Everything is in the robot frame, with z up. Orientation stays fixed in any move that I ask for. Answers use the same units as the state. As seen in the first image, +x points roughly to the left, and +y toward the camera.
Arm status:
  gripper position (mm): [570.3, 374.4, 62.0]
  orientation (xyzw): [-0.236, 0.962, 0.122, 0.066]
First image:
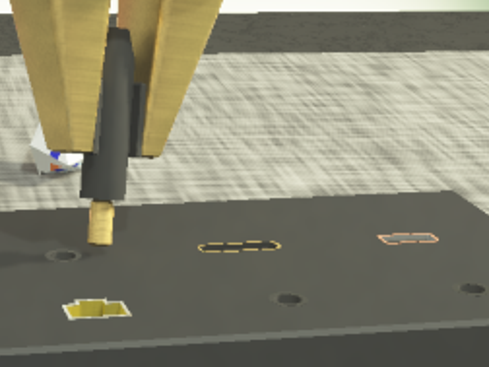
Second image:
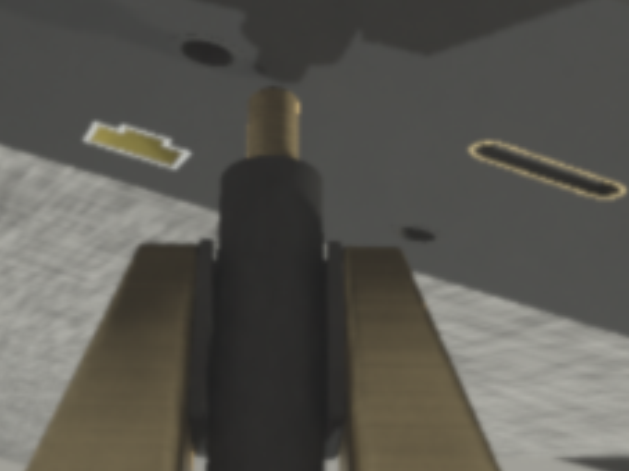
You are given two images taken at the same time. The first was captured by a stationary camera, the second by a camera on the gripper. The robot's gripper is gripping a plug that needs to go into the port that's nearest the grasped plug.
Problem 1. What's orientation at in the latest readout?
[-0.236, 0.962, 0.122, 0.066]
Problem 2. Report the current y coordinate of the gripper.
374.4 mm
